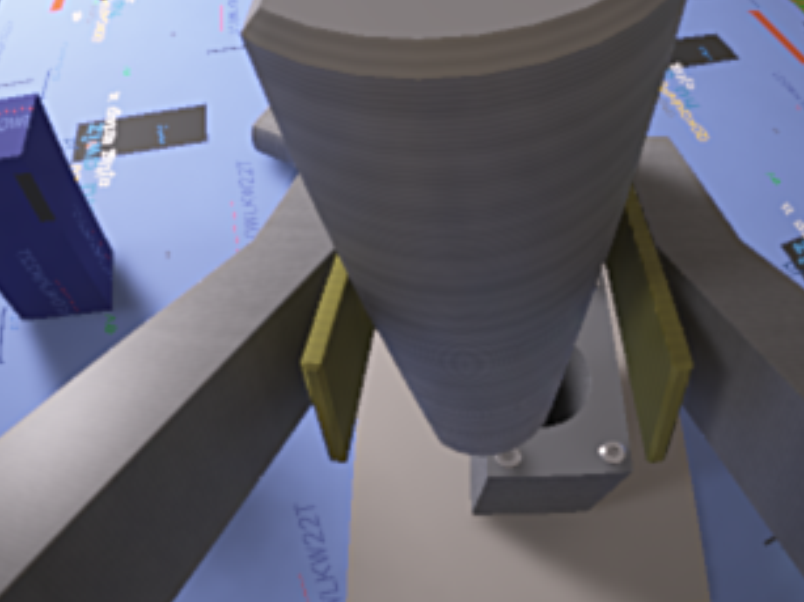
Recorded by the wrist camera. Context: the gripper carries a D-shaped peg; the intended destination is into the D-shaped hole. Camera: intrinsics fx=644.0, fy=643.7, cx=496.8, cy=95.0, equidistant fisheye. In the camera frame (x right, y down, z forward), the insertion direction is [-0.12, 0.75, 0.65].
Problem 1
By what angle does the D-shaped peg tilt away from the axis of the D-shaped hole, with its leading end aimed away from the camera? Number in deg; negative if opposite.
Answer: 12

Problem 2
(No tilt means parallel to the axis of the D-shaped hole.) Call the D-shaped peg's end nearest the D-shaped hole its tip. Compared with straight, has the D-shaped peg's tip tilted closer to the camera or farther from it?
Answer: Farther from the camera.
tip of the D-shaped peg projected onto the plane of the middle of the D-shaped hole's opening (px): (469, 436)
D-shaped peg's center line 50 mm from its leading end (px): (475, 316)
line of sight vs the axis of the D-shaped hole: 26 degrees
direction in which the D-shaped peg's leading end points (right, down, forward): [0.00, 0.63, 0.78]
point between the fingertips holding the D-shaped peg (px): (497, 183)
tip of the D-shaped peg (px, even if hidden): (482, 389)
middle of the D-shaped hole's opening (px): (535, 376)

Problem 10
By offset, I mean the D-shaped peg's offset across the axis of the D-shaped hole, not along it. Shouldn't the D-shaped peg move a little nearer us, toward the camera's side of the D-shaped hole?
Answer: No

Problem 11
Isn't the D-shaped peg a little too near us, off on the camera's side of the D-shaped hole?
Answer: Yes

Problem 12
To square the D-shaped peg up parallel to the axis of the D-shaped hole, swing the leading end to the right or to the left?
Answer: left

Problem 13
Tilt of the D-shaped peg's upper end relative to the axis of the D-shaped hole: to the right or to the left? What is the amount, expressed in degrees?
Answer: left, 3 degrees
